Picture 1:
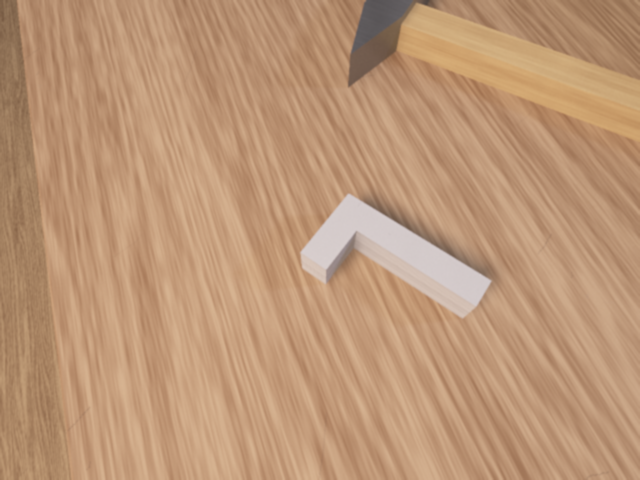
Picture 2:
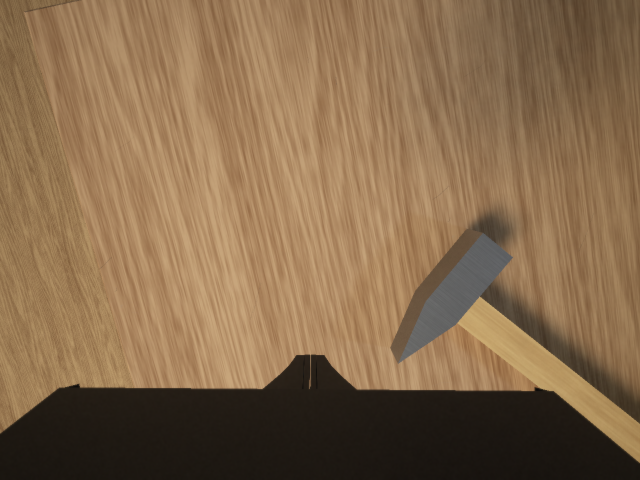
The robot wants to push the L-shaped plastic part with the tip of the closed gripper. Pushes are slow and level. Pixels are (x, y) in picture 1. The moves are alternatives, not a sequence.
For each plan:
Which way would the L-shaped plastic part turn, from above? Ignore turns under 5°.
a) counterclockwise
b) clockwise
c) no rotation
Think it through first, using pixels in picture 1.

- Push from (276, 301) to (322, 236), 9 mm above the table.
Center of mass: (386, 253)
Looking along the push, its line passes 35 mm left of the center of mass.
Pushing on the left turns it clockwise.
Answer: b

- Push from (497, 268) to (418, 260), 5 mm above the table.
Center of mass: (386, 253)
Looking along the push, its line passes 1 mm right of the center of mass.
The fingertip meets that side 60° from head-on, so it slides along it, and the force ends up left of the center of mass.
That turns it clockwise.
Answer: b
